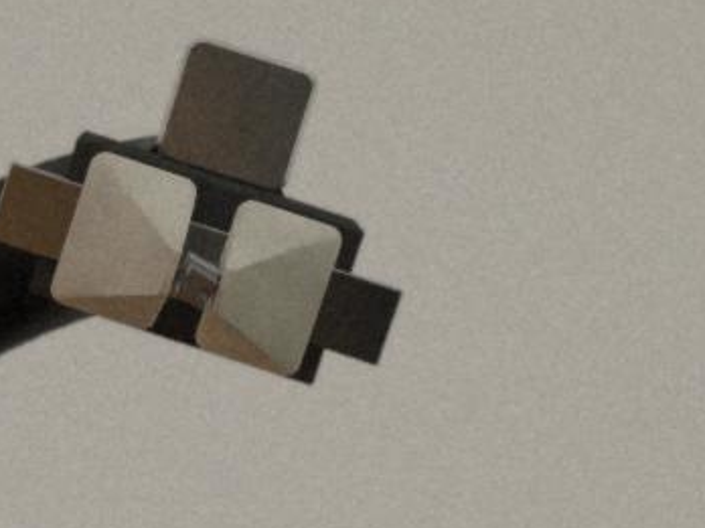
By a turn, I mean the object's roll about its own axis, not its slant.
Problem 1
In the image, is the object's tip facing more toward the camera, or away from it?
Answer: Toward

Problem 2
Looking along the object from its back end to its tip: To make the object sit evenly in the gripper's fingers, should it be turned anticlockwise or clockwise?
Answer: Clockwise

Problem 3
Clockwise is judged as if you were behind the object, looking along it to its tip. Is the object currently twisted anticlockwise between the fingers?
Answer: Yes
